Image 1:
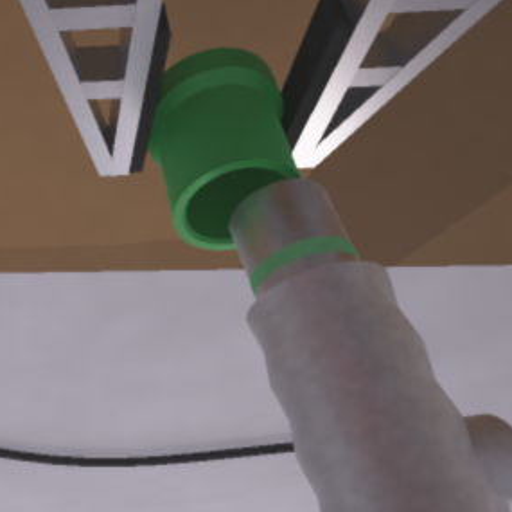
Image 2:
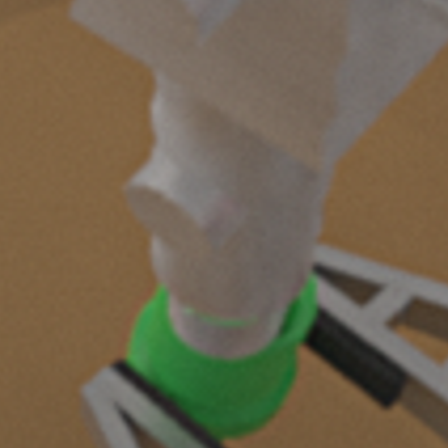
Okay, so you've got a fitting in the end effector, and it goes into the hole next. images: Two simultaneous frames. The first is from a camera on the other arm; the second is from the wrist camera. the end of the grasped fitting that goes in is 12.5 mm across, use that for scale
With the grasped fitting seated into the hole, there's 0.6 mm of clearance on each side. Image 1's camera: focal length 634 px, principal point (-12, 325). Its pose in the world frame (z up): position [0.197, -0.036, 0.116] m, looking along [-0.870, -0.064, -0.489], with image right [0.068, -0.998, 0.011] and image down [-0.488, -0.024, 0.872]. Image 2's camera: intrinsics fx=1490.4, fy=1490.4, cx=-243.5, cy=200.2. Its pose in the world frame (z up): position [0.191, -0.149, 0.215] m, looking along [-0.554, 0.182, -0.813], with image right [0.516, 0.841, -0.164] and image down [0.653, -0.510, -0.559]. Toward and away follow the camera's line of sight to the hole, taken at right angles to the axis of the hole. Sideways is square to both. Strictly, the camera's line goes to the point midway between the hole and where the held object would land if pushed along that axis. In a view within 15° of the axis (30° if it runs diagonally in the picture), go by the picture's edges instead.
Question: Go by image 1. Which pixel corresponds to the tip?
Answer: (275, 209)

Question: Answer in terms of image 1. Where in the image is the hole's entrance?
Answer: (237, 208)

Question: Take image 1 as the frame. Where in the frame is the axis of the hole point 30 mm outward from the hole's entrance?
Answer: (296, 403)

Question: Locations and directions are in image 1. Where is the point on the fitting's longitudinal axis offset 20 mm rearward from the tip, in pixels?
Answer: (331, 339)

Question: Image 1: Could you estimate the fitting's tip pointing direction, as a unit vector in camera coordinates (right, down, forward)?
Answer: [-0.10, -0.85, 0.51]

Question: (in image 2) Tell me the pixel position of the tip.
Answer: (225, 310)

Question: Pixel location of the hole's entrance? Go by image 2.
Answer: (239, 286)

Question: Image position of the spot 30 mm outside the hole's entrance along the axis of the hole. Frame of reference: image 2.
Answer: (295, 146)

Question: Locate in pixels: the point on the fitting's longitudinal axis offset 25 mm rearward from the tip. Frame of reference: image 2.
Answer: (236, 202)

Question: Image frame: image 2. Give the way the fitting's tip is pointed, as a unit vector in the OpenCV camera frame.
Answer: [0.22, 0.49, 0.84]

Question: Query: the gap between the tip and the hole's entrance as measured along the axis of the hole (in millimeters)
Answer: 1.8

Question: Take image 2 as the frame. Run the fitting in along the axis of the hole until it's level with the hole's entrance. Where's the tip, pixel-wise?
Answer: (222, 316)

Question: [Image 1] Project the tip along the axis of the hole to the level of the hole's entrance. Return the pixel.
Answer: (272, 200)

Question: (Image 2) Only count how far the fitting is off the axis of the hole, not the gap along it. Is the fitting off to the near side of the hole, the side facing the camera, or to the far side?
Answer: near

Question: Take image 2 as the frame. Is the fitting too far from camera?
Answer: No

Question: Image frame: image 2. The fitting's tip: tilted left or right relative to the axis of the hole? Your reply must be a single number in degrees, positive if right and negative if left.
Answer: +6

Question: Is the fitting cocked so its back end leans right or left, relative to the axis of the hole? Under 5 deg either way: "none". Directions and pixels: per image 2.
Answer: left

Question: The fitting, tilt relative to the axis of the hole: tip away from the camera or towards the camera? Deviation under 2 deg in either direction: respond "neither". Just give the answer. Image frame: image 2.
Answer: away

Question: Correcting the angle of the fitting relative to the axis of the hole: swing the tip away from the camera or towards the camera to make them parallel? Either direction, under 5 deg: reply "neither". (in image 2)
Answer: neither
